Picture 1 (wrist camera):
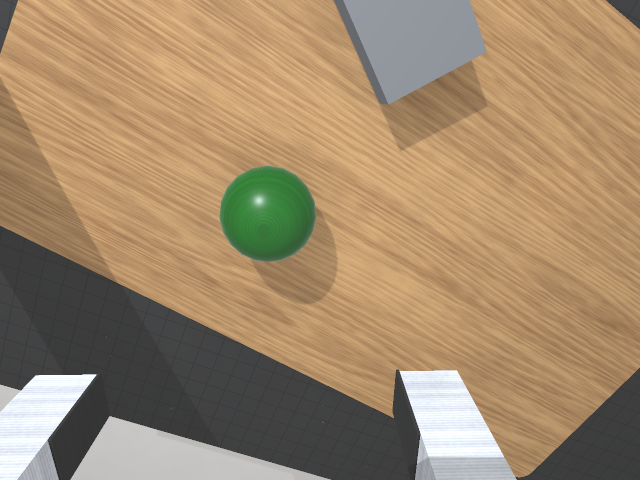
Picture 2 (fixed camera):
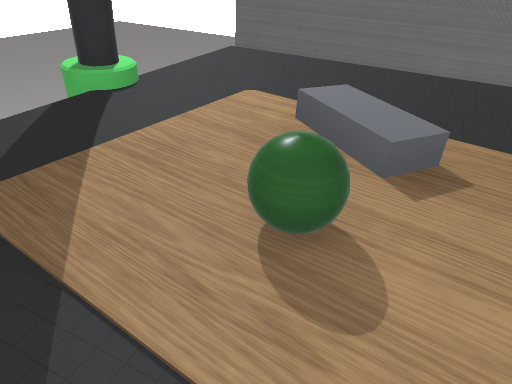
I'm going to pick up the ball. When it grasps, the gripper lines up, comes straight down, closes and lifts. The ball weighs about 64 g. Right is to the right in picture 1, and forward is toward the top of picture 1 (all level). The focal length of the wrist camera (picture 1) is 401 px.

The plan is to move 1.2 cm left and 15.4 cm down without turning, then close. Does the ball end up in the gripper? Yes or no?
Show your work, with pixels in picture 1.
Open fingertips: [205, 216] and [321, 216]
Their height above the table: 3.5 cm
Way in: clear.
The fingers overlap it by 2.4 cm from their tips.
Width at the pads: 5.7 cm
Once gripped, the pads press on it about 10° from head-on.
Weight: about 64 g
Center of mass: [268, 214], 0.0 cm horizontally from the middle of where it's gripped
The pads can hold that.
Answer: Yes

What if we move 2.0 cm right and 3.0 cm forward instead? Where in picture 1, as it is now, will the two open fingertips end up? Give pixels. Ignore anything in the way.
[173, 279] and [490, 278]

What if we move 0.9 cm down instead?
[122, 370] and [387, 367]

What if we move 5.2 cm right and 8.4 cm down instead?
[314, 258] and [470, 258]

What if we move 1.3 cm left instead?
[49, 395] and [340, 391]
